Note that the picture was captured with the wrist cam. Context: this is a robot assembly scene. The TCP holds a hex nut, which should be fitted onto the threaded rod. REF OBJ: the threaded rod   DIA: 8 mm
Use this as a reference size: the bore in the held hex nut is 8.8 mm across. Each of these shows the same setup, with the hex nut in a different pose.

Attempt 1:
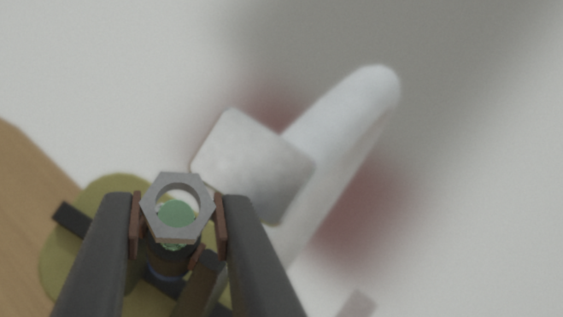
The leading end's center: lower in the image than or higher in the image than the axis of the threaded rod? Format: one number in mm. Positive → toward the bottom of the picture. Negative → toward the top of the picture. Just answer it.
0.0
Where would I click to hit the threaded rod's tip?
[176, 217]
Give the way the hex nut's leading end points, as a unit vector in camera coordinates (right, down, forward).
[-0.08, 0.32, 0.94]

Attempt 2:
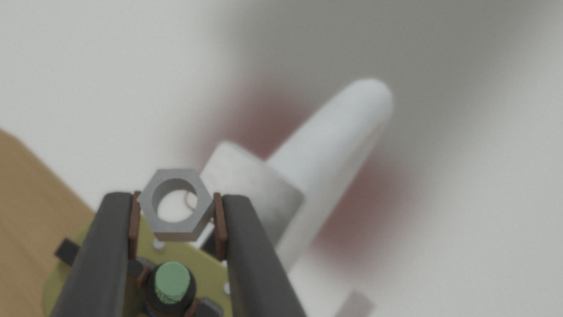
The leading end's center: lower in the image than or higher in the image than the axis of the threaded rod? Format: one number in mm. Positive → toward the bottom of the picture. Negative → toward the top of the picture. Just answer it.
-11.0
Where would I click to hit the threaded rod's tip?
[172, 279]
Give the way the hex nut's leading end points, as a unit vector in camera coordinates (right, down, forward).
[0.10, 0.44, 0.89]

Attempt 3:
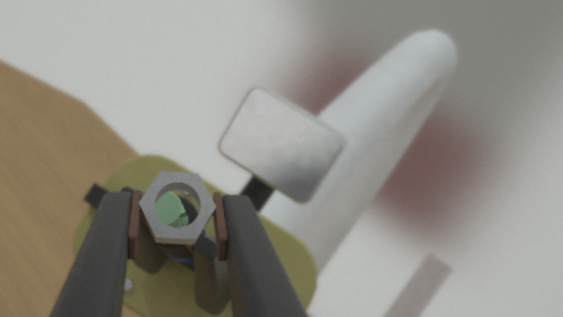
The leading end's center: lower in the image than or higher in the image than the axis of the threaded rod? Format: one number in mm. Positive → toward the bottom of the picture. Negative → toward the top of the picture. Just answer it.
2.6
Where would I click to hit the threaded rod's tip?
[163, 208]
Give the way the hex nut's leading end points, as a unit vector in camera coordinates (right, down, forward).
[-0.08, 0.32, 0.94]

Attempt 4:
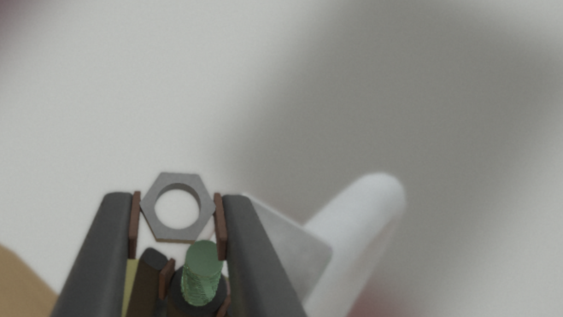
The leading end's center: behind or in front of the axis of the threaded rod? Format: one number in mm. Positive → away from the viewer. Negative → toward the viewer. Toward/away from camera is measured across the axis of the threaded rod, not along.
8.2
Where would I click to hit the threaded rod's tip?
[204, 257]
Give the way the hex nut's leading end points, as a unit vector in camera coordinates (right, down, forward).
[-0.10, 0.30, 0.95]

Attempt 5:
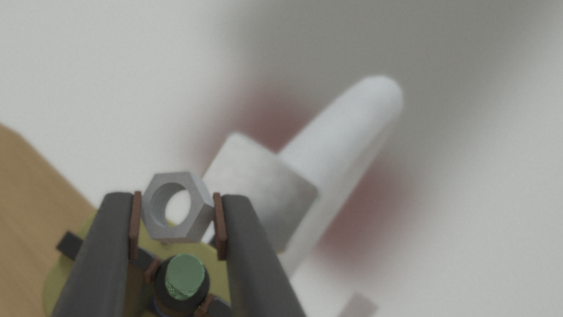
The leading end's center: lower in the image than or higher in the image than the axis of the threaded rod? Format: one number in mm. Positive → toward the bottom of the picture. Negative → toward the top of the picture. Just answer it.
-11.1
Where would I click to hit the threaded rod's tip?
[185, 272]
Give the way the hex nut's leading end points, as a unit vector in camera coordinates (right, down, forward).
[0.39, 0.31, 0.86]

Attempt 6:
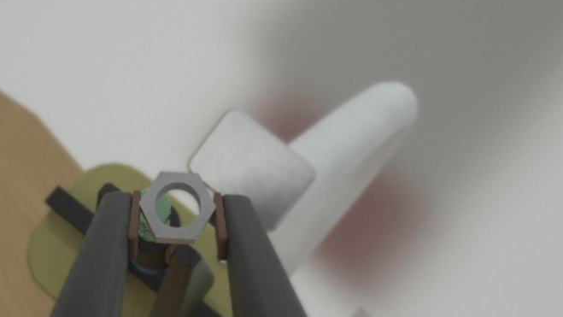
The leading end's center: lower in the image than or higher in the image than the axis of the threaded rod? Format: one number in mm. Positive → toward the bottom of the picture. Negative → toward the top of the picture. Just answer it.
2.0
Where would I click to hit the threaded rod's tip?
[151, 206]
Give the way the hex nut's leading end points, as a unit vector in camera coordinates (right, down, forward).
[-0.08, 0.32, 0.94]

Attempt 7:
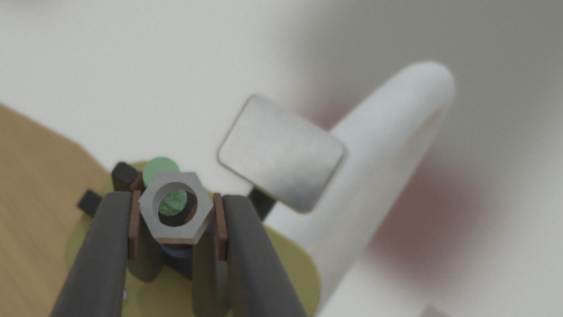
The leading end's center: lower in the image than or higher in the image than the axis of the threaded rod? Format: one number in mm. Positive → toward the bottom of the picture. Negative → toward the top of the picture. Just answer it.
7.9
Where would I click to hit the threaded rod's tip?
[161, 174]
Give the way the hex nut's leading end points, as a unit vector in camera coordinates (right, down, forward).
[0.08, 0.33, 0.94]

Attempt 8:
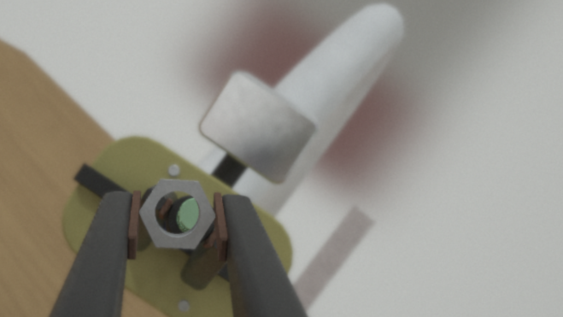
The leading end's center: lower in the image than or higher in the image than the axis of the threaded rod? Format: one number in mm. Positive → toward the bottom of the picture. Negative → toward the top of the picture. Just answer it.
1.3
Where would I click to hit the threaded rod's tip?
[195, 214]
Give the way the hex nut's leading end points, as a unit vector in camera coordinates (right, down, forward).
[-0.08, 0.07, 0.99]
